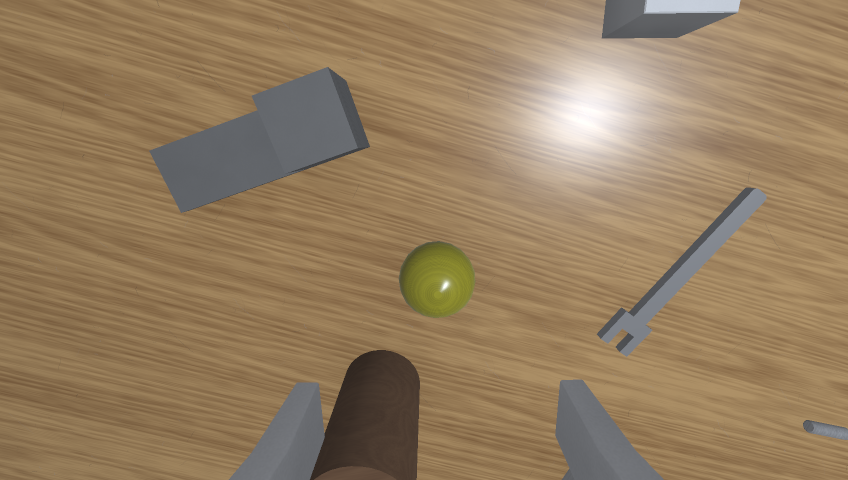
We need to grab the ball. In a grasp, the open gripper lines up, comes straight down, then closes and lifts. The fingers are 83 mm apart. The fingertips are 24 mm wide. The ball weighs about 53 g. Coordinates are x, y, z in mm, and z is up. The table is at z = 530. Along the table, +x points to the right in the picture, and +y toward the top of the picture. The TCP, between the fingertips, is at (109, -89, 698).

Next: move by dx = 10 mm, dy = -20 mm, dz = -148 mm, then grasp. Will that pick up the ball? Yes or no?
Yes

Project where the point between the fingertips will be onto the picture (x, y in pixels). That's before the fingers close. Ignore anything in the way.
(446, 292)

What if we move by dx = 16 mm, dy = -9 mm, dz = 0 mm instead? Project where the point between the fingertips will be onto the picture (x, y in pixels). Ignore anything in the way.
(484, 430)

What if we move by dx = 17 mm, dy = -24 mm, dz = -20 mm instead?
(477, 424)

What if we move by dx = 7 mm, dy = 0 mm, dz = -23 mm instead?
(453, 371)

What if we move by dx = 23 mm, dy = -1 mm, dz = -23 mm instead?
(492, 372)

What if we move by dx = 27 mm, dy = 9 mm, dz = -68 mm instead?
(486, 304)

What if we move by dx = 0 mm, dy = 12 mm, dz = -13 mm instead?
(438, 358)

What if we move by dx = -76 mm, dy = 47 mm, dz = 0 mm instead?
(203, 283)
